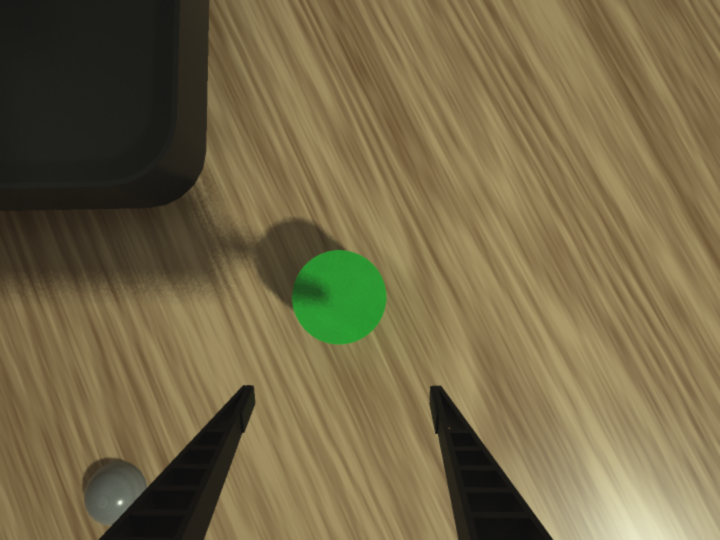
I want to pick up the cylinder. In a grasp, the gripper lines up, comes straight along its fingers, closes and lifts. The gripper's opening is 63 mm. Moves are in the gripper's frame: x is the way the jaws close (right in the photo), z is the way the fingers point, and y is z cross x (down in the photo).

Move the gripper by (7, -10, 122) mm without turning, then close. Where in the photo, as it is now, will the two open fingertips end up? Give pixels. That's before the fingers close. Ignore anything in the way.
(310, 264) and (416, 264)

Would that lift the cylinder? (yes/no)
no

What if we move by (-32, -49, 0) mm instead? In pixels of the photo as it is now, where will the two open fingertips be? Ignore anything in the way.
(148, 267) and (338, 266)

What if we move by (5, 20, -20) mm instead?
(261, 478) and (449, 479)

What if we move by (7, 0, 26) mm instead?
(285, 359) and (439, 359)

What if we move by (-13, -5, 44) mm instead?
(247, 330) and (389, 330)

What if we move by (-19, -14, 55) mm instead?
(238, 300) and (375, 299)

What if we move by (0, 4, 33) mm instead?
(272, 359) and (420, 360)

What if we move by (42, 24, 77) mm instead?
(370, 353) and (491, 353)
